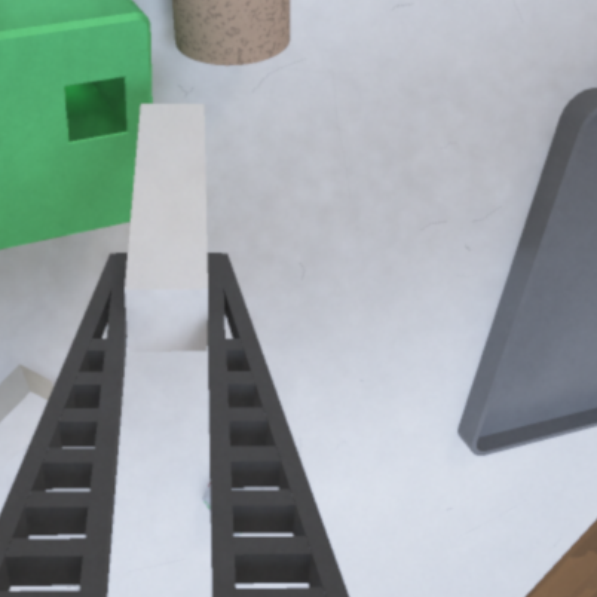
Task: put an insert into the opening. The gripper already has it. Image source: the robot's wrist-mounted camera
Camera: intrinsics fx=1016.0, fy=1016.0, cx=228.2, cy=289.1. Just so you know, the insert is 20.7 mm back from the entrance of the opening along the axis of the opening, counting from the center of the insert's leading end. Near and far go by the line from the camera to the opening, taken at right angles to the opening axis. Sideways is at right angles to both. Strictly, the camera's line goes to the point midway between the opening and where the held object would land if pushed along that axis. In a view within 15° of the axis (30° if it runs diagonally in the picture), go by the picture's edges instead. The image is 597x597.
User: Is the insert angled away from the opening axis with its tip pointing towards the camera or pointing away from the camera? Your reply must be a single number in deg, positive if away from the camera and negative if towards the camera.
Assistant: 11

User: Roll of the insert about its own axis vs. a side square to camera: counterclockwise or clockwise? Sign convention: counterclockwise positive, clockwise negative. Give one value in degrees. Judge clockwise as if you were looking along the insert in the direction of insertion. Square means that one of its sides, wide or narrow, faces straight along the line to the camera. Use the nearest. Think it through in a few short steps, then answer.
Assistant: Across its tip, its midline runs from (141, 131) to (204, 131)
Square to the camera, that would run from (141, 130) to (204, 133)
So it's rolled about 2° counterclockwise
Final answer: 2

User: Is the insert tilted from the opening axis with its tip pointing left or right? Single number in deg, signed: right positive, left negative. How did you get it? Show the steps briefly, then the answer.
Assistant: Tip at (173, 131)
50 mm back along its center line: (168, 274)
If it were straight, that would be at (274, 262)
The difference has a component of 92.7 px left
At about 5.77 px/mm, that's 92.7 / 5.77 = 16.1 mm
Its back end leans asin(16.1 / 50) = 19° that way, so its tip points right
Final answer: 19

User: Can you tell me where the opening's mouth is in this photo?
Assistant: (97, 110)

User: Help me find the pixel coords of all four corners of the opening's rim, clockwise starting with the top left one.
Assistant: (64, 86), (125, 77), (127, 132), (69, 142)

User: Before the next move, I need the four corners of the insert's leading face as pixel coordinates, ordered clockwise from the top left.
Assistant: (140, 103), (204, 103), (203, 158), (142, 158)

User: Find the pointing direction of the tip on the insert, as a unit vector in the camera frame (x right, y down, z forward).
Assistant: [-0.03, -0.61, 0.79]

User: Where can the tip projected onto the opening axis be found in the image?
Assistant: (127, 153)
